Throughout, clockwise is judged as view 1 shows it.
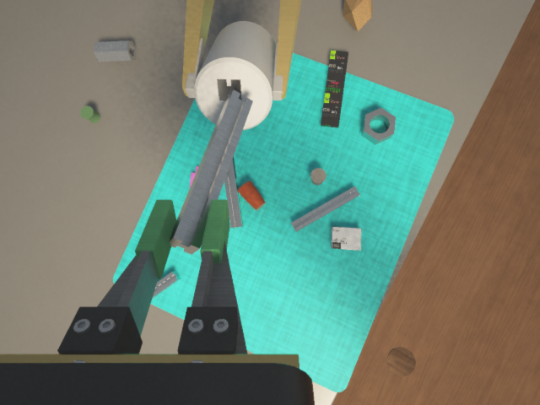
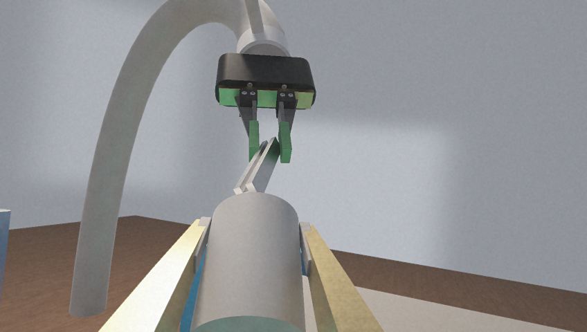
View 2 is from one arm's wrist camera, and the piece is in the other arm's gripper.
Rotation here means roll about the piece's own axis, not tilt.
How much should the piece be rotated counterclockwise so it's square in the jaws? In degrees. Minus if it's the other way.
+29.0

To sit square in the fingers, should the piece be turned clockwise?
No
